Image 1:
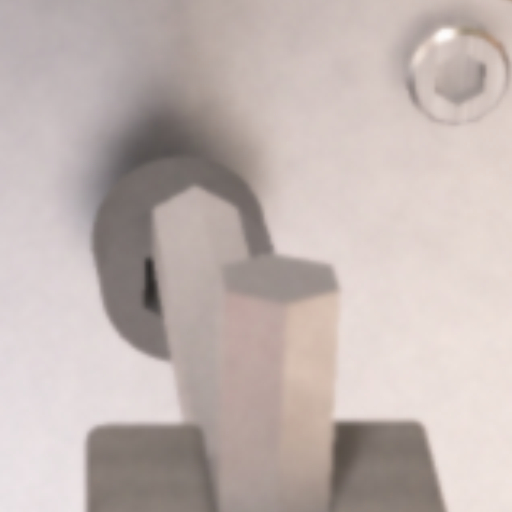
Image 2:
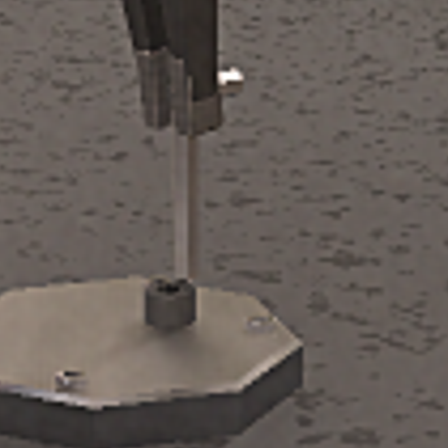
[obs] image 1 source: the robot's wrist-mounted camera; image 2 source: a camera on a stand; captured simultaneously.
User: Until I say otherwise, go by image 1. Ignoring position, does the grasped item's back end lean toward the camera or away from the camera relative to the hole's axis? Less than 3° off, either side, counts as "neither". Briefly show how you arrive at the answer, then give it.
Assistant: Leading end at [193, 228]
30 mm back along its center line: [252, 494]
If it were straight, that would be at [266, 503]
The difference has a component of 11.8 px toward the camera
At about 20.34 px/mm, that's 11.8 / 20.34 = 0.6 mm
Its back end leans asin(0.6 / 30) = 1° that way, so its leading end points away from the camera
So: neither
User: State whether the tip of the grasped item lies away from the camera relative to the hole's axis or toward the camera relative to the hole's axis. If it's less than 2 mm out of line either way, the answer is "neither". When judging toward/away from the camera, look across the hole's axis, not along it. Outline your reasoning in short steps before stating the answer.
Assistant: Image 1: leading end at [193, 228], hole at [189, 282]
Image 2: leading end at [184, 277], hole at [169, 288]
Let g be the gap along the axis, d the offset away from image 1's camera, and s the offset to the right in image 1
s ≈ 0.9 mm
In image 1 it looks -2.7 mm out along the axis: 0.42 g + 0.91 d - 0.01 s = -2.7
In image 2 it looks 2.0 mm out along the axis: 0.95 g - 0.26 d - 0.18 s = 2.0
Solving: g = 1.3 mm, d = -3.6 mm
So: Toward
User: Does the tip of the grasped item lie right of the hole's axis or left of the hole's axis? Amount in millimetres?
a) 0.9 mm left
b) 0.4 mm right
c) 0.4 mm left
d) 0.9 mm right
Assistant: d
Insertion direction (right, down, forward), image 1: [-0.03, -0.47, 0.88]
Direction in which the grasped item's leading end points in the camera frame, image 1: [-0.01, -0.45, 0.89]
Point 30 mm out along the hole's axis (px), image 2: [170, 134]
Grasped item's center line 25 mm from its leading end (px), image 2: [185, 149]
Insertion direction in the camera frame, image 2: [-0.01, 0.99, 0.16]
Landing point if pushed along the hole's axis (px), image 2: [184, 284]
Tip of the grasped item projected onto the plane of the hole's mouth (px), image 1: [191, 218]
